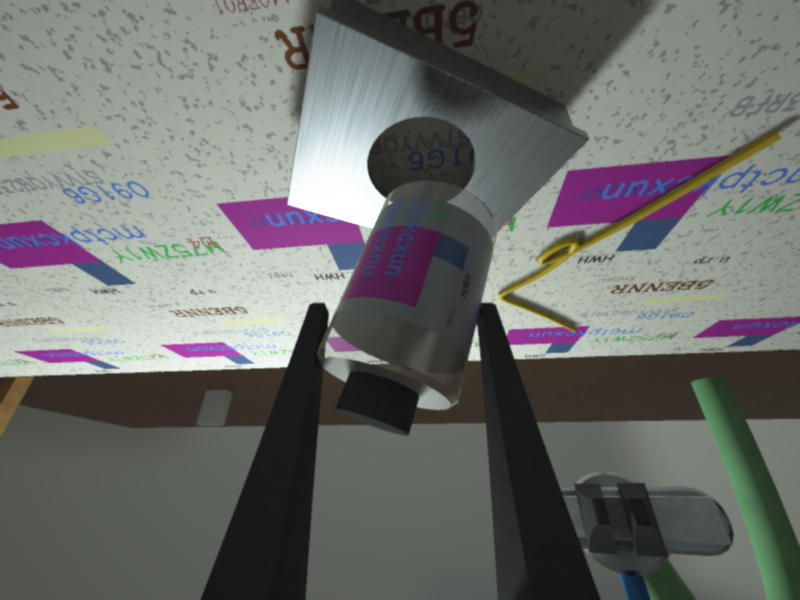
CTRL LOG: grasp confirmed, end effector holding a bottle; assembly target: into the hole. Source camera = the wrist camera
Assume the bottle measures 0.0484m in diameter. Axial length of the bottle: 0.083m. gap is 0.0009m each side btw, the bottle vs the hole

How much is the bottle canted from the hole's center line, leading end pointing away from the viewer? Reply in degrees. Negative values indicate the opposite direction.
-1
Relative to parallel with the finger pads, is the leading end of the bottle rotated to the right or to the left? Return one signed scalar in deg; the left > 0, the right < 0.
-17
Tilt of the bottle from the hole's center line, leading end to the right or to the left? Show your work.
Leading end at (438, 223)
50 mm back along its center line: (403, 329)
If it were straight, that would be at (446, 332)
The difference has a component of 42.9 px to the left
At about 2.87 px/mm, that's 42.9 / 2.87 = 14.9 mm
Its back end leans asin(14.9 / 50) = 17° that way, so its leading end points to the right
=> right
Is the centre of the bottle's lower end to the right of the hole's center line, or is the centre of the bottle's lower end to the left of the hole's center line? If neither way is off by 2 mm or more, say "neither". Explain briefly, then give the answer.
Leading end at (438, 223), hole at (420, 168)
Gap along the axis ≈ 33.2 mm
Pushed straight in, it lands at (435, 169)
Its miss has a component of 14.5 px to the right
Scale that way ≈ 2.15 px/mm
Offset = 14.5 / 2.15 = 6.7 mm
=> right
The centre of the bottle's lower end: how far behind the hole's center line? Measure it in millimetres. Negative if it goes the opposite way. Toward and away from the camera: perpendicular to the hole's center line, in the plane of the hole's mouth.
1.3
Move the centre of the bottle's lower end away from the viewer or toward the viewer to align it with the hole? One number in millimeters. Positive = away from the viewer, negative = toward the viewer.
-1.3
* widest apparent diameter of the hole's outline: 109 px
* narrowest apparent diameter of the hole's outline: 91 px
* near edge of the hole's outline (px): (417, 116)
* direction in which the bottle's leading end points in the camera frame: [0.30, -0.85, 0.43]
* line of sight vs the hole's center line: 39°
